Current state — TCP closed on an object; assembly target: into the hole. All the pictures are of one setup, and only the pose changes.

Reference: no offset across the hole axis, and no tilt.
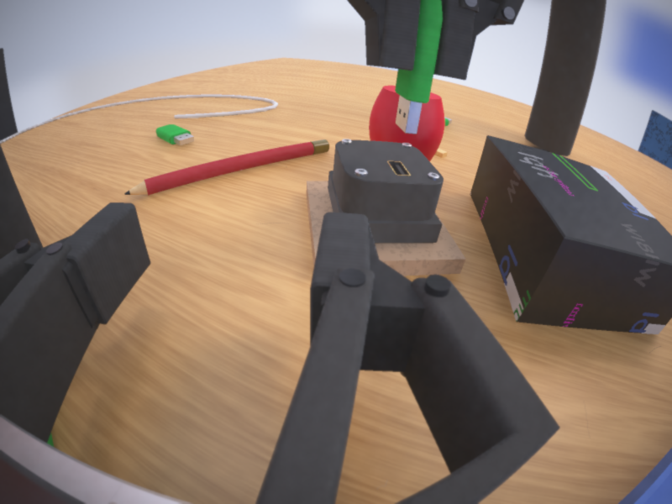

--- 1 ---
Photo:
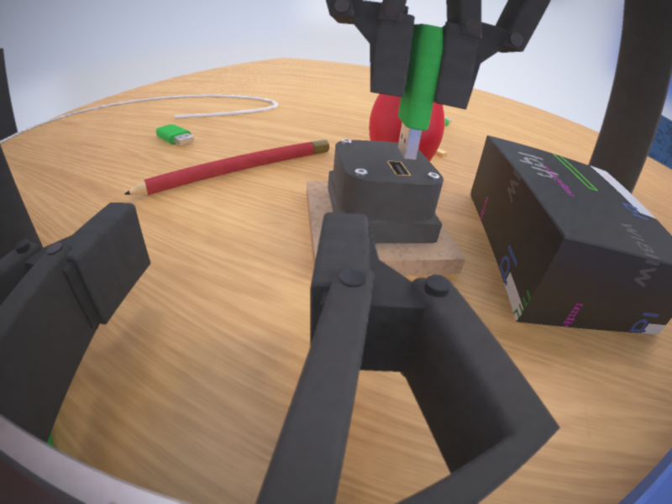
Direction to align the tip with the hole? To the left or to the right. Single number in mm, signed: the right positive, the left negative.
-2.0
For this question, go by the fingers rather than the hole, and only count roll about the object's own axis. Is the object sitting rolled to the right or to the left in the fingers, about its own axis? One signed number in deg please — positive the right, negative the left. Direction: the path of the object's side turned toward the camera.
10
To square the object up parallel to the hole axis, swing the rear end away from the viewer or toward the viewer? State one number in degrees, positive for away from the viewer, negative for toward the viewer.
0
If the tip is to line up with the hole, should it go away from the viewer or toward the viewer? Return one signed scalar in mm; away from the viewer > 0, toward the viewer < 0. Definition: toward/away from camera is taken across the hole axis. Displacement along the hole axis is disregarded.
1.1

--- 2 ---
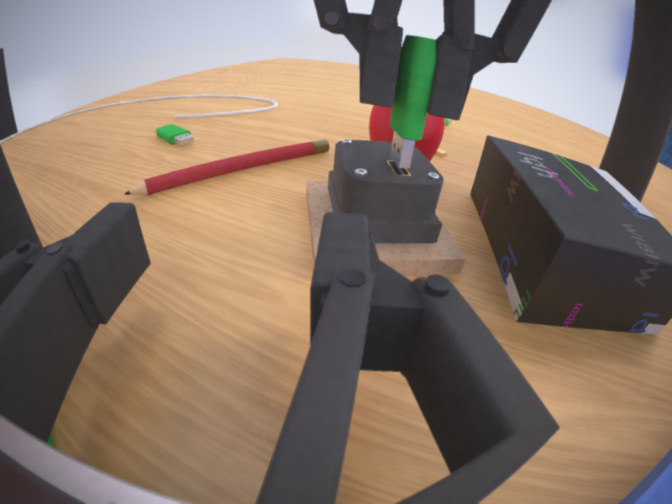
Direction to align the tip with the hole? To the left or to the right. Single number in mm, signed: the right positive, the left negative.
0.0
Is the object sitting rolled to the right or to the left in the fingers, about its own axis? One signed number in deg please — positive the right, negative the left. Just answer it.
18
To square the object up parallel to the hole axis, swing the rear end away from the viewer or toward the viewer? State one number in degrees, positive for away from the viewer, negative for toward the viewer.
0
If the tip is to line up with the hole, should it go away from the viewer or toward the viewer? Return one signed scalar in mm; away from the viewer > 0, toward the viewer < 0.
0.0

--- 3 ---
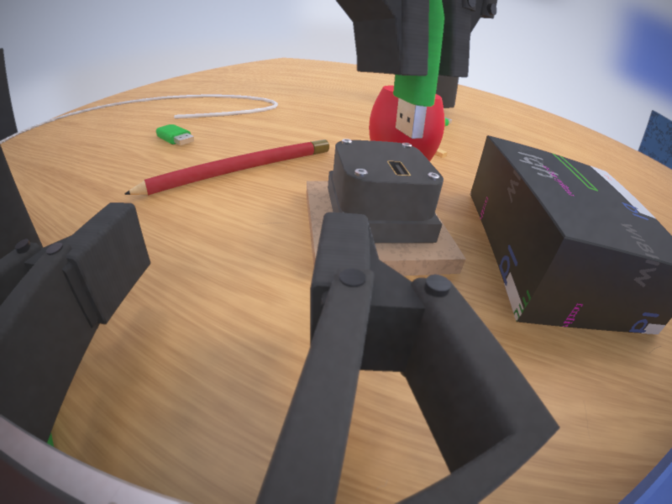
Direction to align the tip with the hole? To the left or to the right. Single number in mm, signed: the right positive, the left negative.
-1.3
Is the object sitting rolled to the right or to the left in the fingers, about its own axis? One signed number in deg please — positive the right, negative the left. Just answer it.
-18
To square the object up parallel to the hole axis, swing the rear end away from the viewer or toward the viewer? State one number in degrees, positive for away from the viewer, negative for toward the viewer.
1
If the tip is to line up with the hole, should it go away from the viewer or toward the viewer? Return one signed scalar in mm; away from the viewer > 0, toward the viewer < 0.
4.3

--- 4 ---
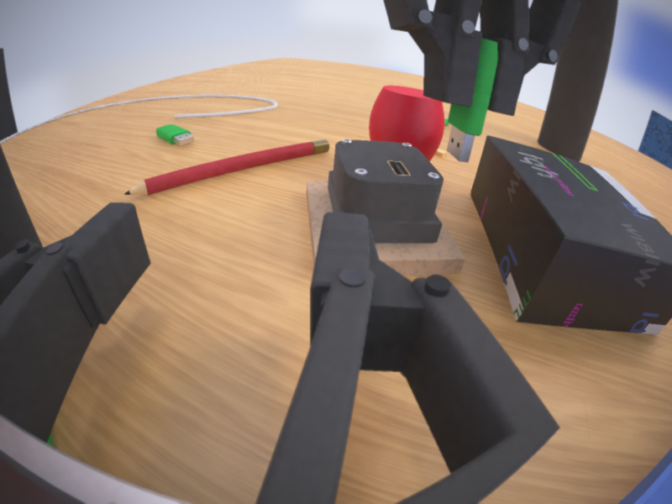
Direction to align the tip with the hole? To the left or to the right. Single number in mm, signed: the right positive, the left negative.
-21.3
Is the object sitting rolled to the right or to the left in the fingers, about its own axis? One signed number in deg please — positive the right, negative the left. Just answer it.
0
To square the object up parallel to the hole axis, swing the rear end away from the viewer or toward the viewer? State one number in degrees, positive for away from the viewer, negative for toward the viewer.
-1
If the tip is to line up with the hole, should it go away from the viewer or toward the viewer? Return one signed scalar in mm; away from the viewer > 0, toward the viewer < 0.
-10.6

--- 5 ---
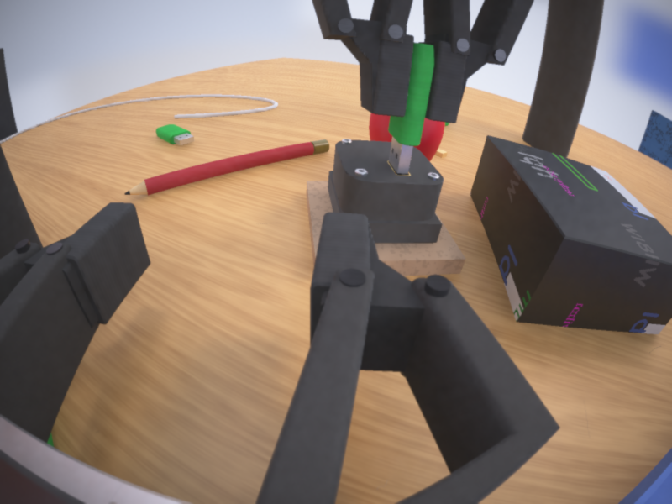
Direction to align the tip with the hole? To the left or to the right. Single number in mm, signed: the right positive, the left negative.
0.3
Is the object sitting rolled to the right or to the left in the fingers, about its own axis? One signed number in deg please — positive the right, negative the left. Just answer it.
0
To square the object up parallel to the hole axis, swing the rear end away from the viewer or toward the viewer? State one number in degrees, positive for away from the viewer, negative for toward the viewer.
0
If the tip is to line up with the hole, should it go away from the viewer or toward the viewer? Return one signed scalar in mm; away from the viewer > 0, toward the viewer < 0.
-0.1

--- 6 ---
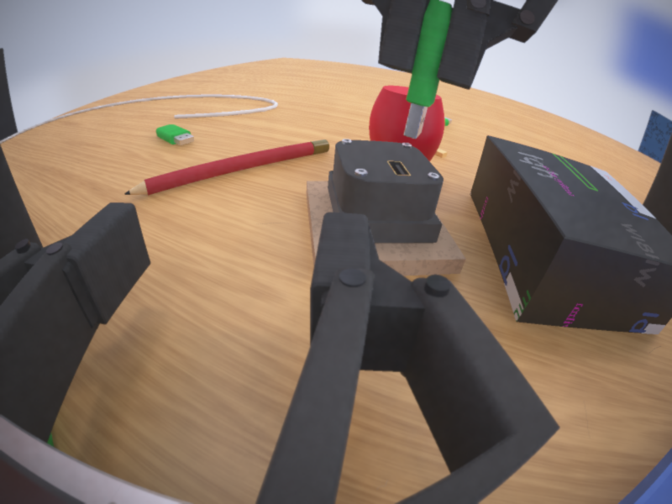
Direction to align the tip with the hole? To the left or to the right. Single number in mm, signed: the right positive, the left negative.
-2.8
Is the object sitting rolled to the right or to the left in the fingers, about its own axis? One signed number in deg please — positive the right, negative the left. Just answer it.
0
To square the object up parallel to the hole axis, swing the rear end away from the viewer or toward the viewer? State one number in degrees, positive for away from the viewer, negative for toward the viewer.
-2
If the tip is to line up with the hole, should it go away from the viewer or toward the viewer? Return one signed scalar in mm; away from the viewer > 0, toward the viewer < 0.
3.0

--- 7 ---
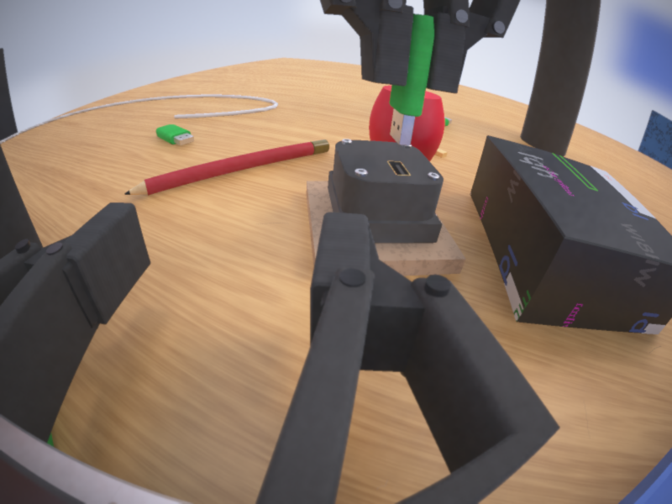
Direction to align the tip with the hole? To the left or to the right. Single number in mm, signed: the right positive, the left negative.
1.4
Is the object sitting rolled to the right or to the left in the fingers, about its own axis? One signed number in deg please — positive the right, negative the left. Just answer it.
0
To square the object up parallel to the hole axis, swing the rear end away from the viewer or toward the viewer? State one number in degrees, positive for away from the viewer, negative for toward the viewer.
0
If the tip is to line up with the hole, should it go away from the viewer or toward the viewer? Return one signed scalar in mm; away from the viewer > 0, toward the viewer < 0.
-3.4
